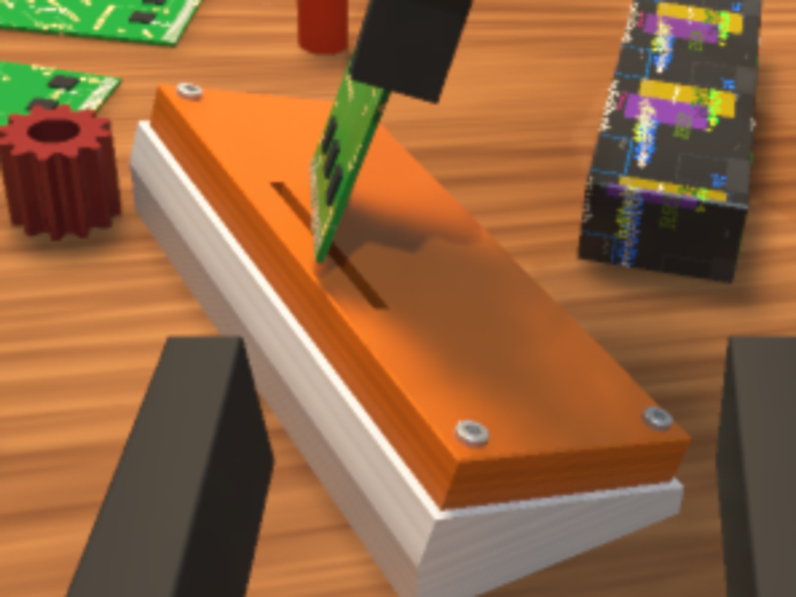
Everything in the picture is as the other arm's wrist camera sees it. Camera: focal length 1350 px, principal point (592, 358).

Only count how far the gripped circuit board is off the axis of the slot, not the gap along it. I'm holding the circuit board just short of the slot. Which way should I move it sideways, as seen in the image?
Right.

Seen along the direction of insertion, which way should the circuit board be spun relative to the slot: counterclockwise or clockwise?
It should be spun counterclockwise.

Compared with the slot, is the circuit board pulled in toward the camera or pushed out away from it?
Pushed out

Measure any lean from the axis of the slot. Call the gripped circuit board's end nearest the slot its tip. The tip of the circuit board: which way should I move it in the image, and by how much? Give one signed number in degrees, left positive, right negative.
-5°

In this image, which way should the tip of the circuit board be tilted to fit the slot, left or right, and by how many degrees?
Right, 5 degrees

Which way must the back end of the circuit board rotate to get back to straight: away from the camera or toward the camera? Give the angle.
Toward the camera, 3°
